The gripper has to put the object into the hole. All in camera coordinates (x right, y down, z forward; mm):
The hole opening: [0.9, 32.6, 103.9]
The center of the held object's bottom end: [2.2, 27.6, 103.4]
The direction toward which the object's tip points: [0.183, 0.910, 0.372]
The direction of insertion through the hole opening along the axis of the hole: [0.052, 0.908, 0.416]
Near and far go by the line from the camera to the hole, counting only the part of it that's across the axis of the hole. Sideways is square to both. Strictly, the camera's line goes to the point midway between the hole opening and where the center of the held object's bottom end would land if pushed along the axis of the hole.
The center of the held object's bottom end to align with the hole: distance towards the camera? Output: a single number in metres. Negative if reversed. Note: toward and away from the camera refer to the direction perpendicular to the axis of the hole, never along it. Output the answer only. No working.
0.002

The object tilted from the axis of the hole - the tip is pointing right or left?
Right

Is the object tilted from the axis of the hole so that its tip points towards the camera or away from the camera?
Towards

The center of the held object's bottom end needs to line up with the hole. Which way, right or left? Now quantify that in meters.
0.002 m left
